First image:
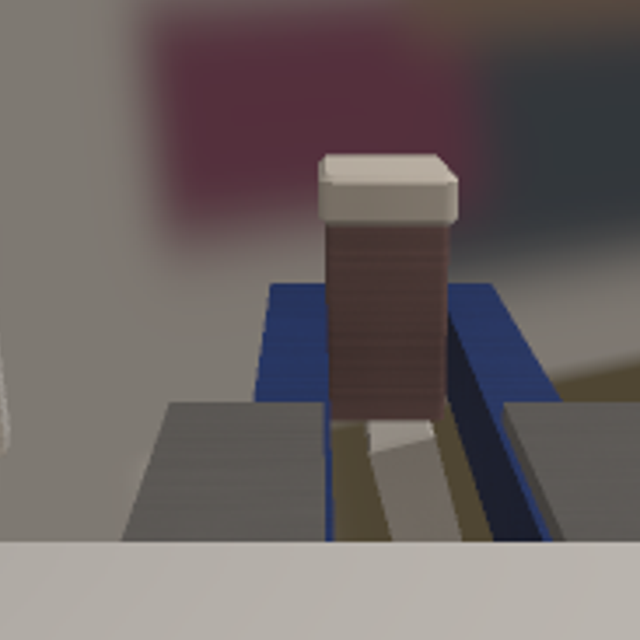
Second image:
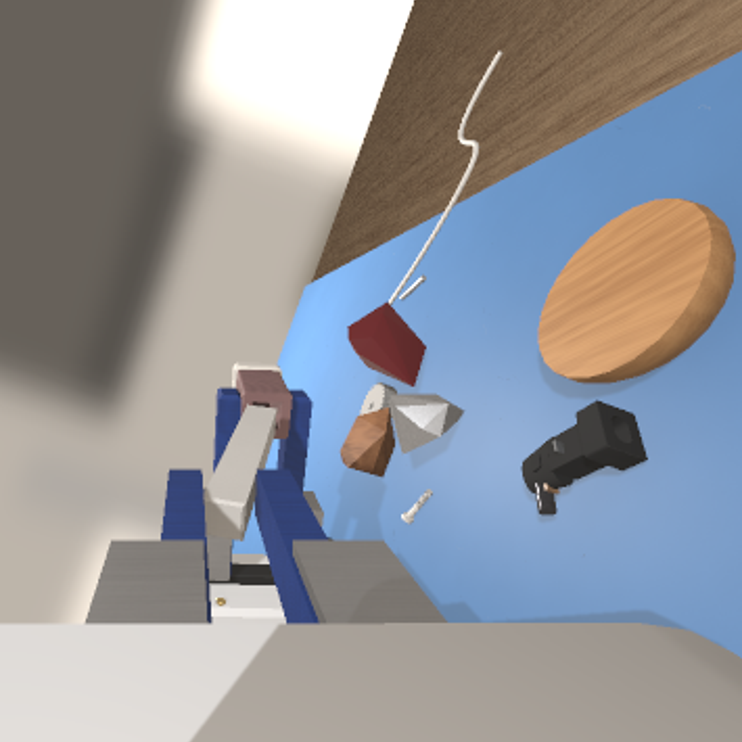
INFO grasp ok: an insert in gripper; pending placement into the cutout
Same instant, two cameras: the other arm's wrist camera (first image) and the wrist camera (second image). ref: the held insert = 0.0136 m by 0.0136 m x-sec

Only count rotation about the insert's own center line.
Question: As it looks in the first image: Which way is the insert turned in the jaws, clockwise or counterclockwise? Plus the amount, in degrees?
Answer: 1.8° counterclockwise
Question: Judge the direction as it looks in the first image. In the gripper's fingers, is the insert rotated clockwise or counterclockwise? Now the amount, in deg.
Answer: 1.8° counterclockwise
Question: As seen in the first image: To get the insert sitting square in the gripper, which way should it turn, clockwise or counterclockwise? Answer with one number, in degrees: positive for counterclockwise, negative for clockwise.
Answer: -1.8
